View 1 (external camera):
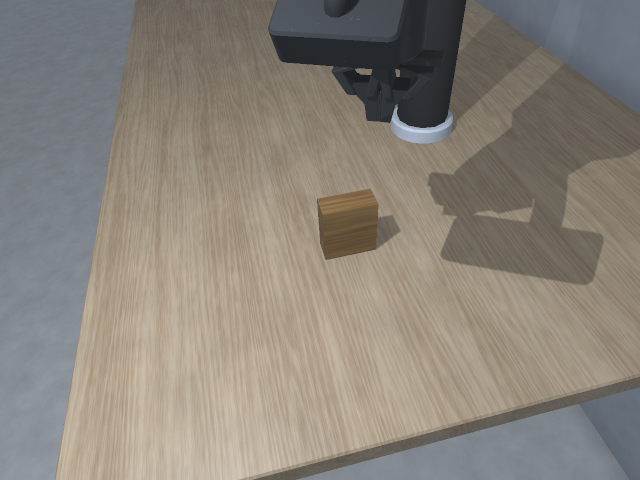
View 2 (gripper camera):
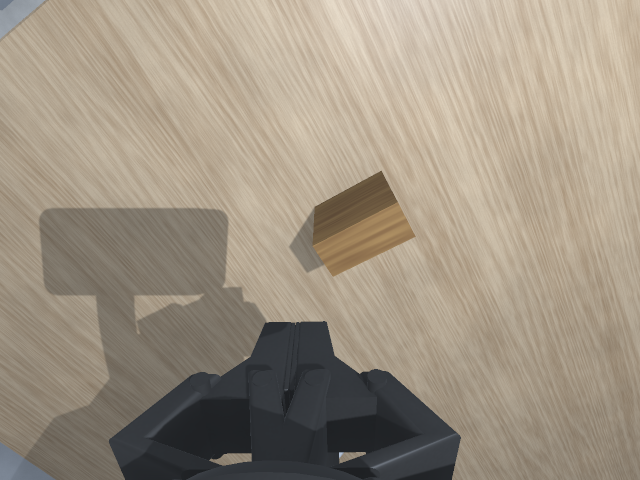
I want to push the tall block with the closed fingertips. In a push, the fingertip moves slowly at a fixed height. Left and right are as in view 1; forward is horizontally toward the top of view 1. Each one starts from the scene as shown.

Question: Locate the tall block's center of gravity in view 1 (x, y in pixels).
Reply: [347, 225]

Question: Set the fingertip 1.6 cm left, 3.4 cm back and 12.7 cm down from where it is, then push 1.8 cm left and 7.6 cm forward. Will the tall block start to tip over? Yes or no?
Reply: Yes

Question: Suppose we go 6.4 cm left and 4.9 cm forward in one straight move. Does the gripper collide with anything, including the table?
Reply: No.

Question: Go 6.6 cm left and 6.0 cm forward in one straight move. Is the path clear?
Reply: Yes.

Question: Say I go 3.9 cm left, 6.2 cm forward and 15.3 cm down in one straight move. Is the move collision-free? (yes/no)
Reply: no

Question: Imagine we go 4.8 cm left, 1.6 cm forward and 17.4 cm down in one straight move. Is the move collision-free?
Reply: No

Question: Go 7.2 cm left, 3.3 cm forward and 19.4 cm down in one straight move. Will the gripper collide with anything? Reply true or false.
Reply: true
